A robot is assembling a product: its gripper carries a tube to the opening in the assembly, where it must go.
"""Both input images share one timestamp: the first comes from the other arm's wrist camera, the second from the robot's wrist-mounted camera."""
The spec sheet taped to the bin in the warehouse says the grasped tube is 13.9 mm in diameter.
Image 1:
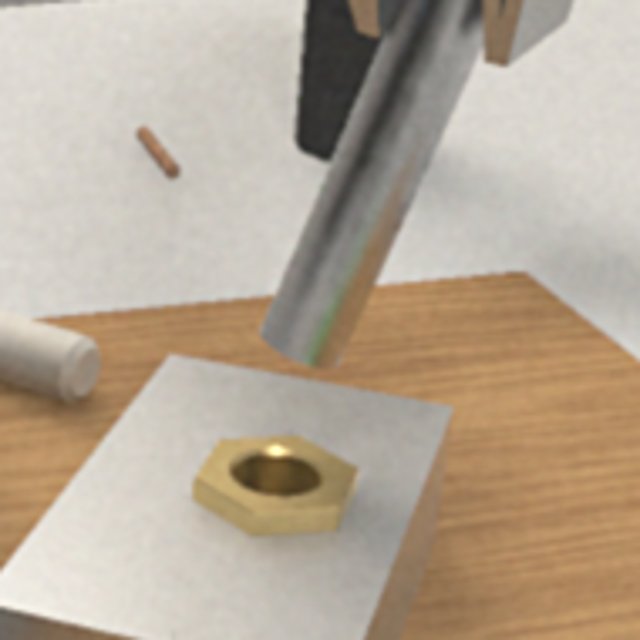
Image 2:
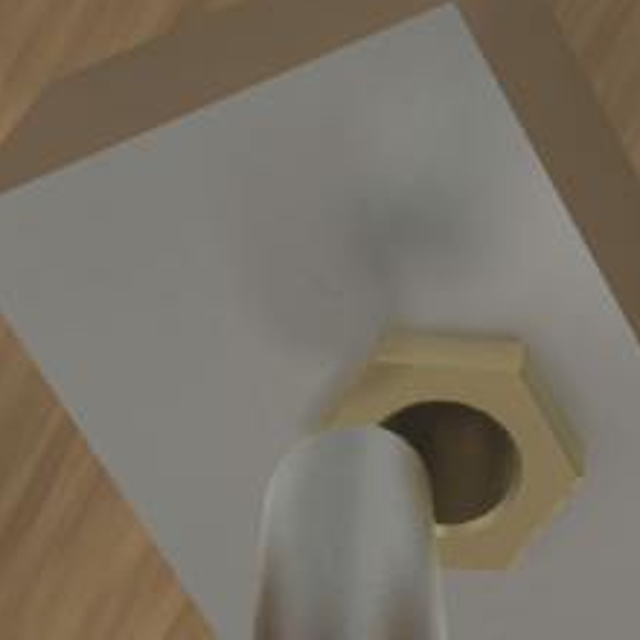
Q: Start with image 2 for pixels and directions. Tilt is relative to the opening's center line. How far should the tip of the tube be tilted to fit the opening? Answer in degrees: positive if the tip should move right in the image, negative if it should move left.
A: +8°
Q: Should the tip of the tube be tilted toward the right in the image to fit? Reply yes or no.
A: yes
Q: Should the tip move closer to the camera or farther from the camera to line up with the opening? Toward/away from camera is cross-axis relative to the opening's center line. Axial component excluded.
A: Farther
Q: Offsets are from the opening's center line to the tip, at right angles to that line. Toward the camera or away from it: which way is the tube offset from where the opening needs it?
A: Toward
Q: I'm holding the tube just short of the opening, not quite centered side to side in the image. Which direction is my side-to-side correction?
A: Rightward.
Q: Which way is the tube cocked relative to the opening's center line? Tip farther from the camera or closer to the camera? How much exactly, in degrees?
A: Farther, 16 degrees
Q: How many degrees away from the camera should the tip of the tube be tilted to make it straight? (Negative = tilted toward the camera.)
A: -16°
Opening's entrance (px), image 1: (276, 471)
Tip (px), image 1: (300, 346)
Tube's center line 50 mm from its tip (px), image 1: (427, 55)
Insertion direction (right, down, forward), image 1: [-0.03, 0.88, 0.46]
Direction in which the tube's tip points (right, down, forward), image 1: [-0.33, 0.85, 0.42]
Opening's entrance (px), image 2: (441, 468)
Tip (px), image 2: (348, 503)
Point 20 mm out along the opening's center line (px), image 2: (408, 619)
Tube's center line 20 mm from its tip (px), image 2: (349, 620)
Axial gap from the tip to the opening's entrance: 17.3 mm
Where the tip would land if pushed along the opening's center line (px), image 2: (383, 381)
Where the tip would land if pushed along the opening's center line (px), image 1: (291, 439)
